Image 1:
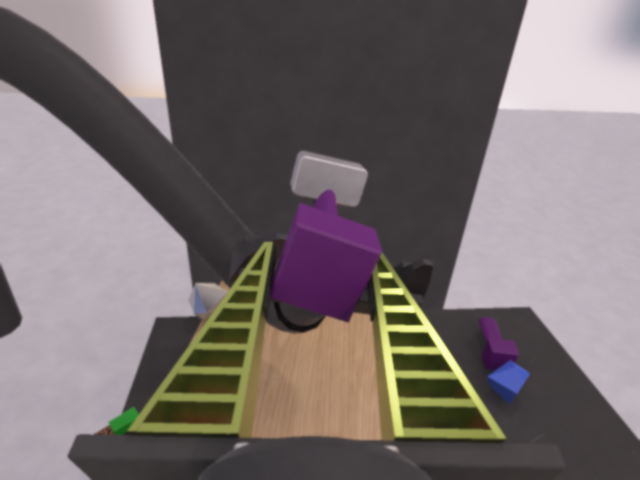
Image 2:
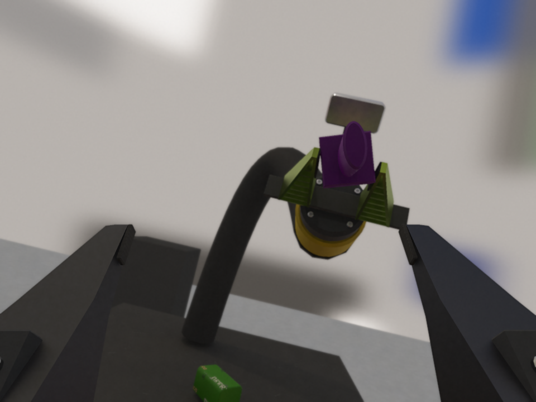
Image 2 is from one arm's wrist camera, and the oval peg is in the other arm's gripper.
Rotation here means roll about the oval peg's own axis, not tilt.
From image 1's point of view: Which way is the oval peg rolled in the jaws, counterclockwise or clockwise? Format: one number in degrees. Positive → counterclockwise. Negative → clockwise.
-19.2
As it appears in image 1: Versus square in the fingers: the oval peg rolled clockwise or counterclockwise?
clockwise
